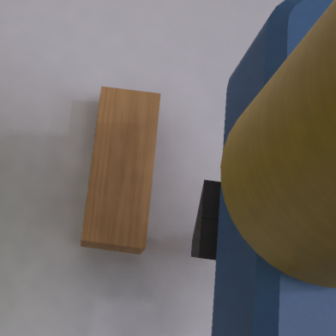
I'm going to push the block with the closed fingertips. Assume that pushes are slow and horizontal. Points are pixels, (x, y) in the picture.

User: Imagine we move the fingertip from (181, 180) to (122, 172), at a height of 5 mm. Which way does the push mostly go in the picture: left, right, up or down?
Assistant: left

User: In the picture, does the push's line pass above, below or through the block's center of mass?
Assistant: Through it

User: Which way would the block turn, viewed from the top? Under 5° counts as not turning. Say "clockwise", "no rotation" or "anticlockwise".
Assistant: no rotation
